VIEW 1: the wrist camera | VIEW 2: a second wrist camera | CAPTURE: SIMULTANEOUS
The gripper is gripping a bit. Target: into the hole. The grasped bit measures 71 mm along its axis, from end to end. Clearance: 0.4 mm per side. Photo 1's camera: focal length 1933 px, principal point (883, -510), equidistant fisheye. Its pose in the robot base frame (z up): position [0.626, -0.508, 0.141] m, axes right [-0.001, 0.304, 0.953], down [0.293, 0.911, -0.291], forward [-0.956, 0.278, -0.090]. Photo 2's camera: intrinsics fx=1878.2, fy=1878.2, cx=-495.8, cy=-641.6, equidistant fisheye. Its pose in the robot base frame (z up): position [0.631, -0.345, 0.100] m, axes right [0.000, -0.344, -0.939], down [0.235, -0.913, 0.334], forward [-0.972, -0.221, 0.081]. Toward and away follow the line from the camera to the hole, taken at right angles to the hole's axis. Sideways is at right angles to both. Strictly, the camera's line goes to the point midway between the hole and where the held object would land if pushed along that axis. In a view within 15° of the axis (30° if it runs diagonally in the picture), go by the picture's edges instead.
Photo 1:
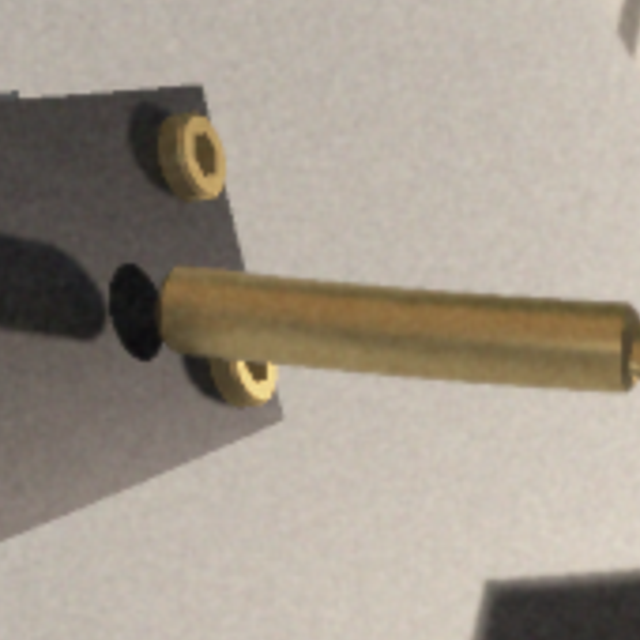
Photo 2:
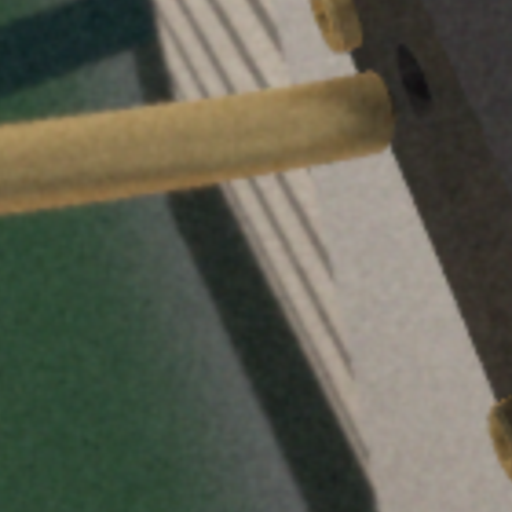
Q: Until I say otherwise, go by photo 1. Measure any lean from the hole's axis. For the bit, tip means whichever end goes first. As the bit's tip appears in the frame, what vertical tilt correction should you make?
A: Tip tilted down
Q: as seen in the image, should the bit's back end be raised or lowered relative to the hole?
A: it should be raised.
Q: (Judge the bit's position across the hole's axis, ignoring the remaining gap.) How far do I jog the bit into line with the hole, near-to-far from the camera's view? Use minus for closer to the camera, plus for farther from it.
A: +0.6 mm
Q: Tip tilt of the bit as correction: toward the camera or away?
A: As correction, the tip should be tilted 10° away from the camera.
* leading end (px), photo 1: (169, 307)
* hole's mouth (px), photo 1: (137, 312)
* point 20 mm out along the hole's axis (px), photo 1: (391, 268)
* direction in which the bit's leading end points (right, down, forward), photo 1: [-1.00, -0.01, 0.02]
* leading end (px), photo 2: (381, 111)
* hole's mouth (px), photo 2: (416, 87)
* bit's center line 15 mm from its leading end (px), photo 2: (188, 144)
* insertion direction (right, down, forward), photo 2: [0.94, -0.33, -0.08]
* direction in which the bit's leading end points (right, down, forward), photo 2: [1.00, -0.04, 0.01]
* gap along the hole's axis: 3.1 mm
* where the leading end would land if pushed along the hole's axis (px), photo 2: (419, 95)
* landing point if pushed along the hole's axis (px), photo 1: (132, 313)
